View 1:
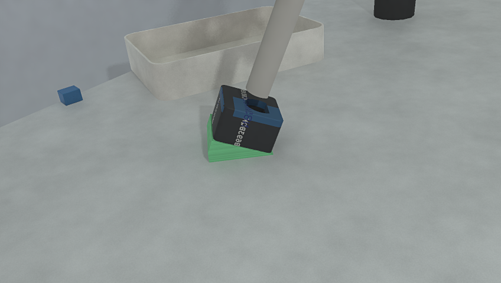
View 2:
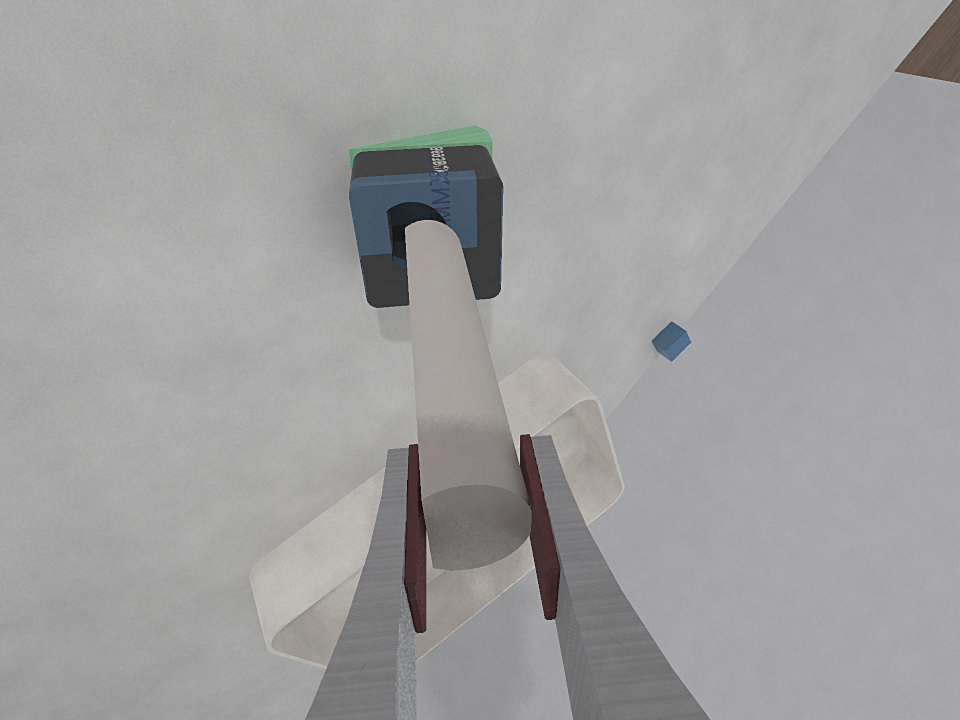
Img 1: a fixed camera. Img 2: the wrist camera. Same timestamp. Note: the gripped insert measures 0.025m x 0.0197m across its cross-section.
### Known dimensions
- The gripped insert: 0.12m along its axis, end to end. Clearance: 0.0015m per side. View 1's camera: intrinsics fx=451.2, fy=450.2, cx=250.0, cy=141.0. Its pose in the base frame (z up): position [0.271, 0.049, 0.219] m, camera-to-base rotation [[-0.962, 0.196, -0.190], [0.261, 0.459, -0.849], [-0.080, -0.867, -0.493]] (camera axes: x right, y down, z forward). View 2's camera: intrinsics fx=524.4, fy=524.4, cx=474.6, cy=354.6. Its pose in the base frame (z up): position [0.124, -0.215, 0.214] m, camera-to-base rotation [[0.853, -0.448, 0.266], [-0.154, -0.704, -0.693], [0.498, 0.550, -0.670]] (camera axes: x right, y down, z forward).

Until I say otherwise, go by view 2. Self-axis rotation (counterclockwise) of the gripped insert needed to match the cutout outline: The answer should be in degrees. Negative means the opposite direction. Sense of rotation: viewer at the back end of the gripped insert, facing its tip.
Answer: -2
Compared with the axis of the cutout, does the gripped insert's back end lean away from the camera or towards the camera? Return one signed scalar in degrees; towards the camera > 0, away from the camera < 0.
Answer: +4
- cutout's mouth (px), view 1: (259, 106)
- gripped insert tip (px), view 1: (258, 91)
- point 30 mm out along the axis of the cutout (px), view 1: (269, 76)
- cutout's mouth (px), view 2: (412, 236)
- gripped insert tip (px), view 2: (427, 252)
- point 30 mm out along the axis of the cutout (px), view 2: (415, 276)
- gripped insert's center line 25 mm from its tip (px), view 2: (432, 285)
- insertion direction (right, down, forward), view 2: [-0.13, -0.63, 0.76]
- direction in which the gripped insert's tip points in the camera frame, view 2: [-0.13, -0.58, 0.80]
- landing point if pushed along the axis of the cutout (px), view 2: (425, 235)
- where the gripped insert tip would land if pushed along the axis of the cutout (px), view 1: (254, 104)
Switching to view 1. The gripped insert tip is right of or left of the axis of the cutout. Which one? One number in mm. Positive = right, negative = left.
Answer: -5
